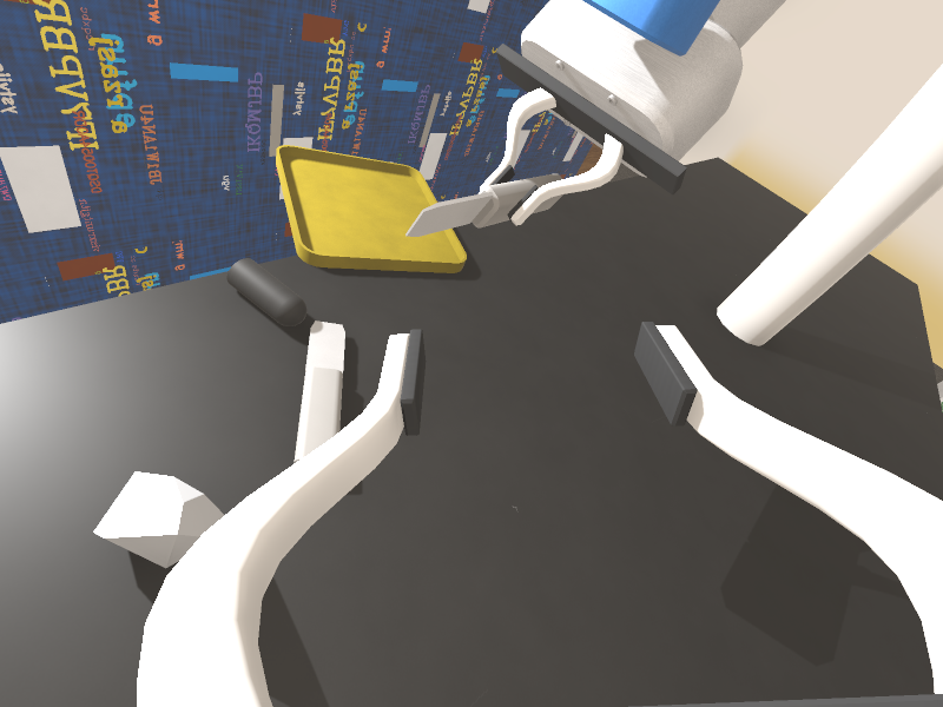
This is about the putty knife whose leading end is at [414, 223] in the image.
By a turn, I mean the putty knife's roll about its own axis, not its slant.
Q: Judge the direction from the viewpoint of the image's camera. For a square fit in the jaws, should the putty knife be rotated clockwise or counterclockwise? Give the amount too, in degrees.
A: counterclockwise, 19°
